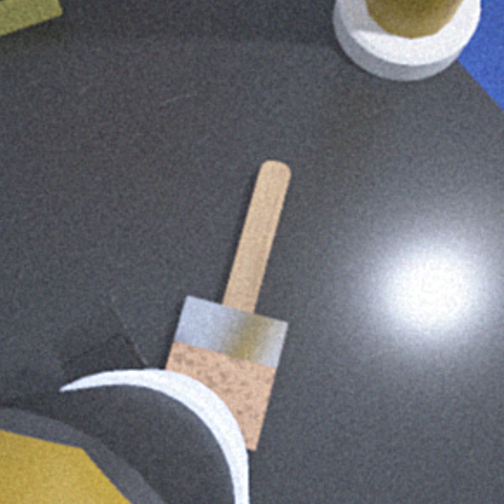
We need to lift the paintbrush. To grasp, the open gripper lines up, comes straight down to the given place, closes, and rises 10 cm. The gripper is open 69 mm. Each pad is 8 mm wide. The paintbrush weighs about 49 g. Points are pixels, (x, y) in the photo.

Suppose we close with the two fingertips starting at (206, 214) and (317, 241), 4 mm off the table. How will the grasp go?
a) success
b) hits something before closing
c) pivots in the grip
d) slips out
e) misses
a
